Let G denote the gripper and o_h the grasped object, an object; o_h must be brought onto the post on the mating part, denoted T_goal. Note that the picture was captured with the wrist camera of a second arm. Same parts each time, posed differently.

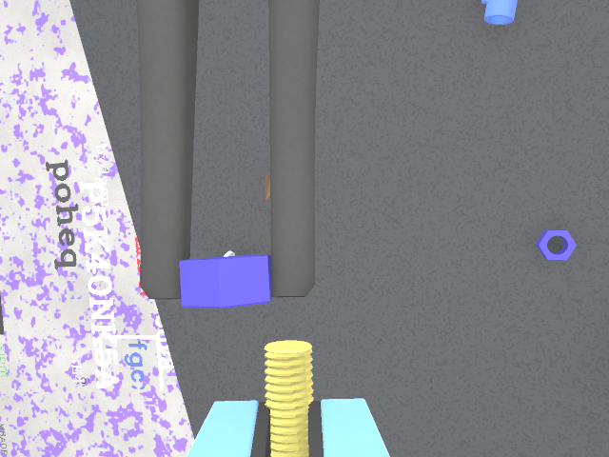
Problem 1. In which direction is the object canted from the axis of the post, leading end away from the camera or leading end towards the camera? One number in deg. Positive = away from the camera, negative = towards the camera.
0
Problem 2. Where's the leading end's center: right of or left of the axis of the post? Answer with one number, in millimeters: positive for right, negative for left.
-9
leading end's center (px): (230, 302)
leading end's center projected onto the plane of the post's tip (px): (231, 353)

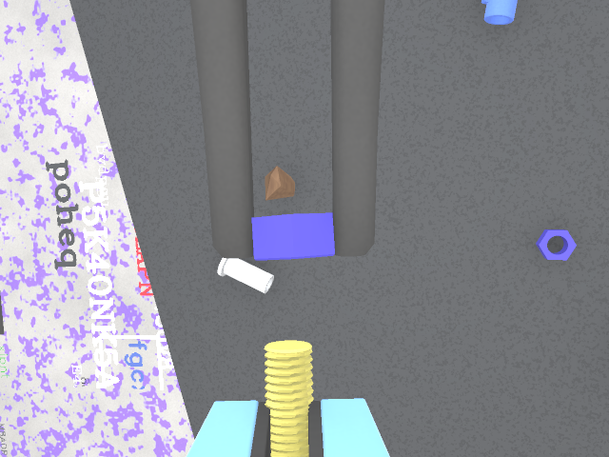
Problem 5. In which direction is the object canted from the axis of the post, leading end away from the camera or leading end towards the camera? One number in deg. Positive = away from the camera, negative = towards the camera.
0
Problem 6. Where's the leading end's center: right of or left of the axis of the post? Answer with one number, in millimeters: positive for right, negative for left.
1
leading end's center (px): (295, 257)
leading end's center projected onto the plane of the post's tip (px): (296, 343)

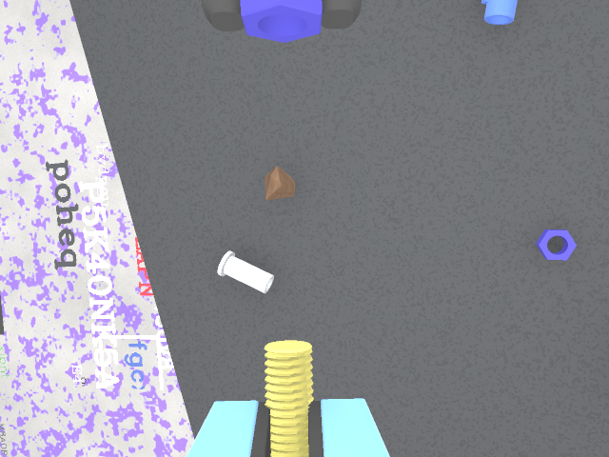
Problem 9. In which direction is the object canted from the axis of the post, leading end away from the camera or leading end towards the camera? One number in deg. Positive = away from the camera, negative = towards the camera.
0
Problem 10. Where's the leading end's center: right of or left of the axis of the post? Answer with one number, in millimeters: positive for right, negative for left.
0
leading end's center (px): (282, 25)
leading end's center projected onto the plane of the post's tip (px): (288, 344)

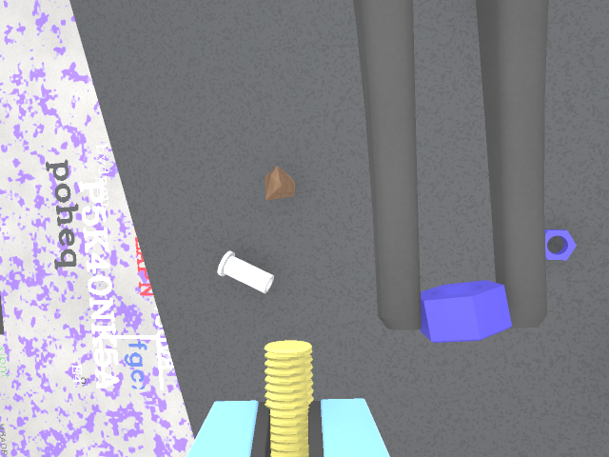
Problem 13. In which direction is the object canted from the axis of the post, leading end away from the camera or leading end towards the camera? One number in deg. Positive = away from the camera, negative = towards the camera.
3
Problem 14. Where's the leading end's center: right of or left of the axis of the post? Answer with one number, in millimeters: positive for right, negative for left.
28
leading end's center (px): (464, 330)
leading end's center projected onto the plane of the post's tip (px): (464, 340)

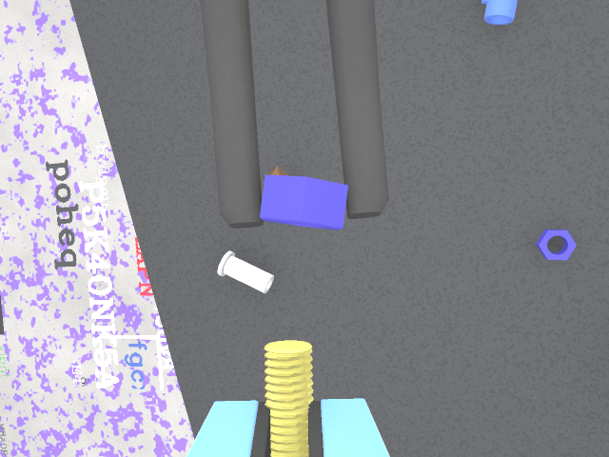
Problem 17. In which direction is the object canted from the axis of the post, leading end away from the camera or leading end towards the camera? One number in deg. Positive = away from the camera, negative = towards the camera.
0
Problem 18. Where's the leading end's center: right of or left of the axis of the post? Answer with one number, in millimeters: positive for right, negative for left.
2
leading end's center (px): (301, 225)
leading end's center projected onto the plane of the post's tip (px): (303, 346)

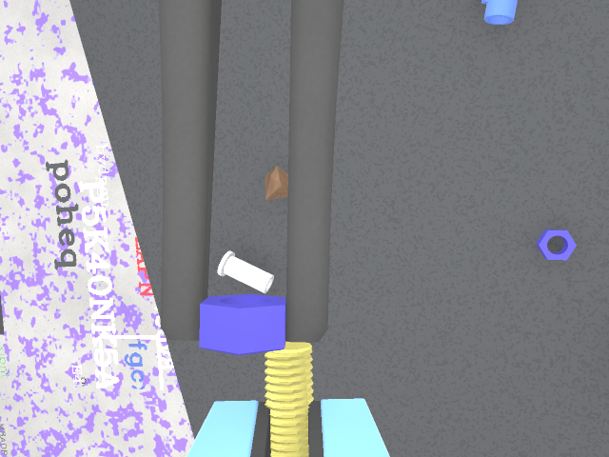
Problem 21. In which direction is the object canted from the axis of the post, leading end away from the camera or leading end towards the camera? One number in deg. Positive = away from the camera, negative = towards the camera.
2
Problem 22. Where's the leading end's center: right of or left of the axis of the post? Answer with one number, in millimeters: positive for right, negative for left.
-7
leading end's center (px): (245, 343)
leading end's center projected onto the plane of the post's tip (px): (245, 348)

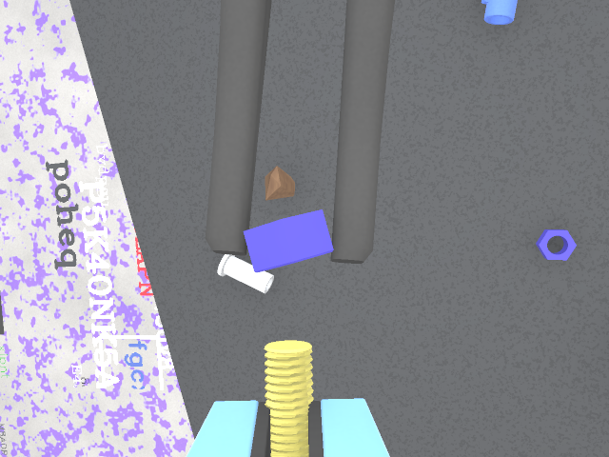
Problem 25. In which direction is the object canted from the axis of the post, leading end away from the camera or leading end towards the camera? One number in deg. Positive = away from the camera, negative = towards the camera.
-1
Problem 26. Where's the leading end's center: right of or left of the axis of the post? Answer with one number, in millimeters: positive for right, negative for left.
1
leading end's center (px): (295, 261)
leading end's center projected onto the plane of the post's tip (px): (296, 344)

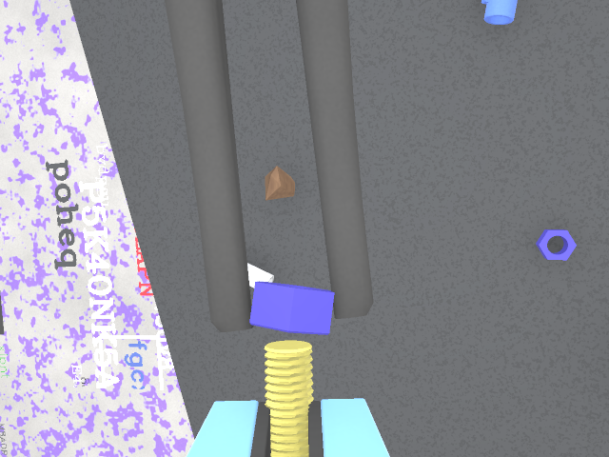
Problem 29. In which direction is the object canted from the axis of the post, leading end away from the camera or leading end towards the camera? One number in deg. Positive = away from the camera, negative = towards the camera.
-3
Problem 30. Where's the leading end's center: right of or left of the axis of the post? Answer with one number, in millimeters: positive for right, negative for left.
0
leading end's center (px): (289, 327)
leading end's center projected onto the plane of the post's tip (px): (290, 342)
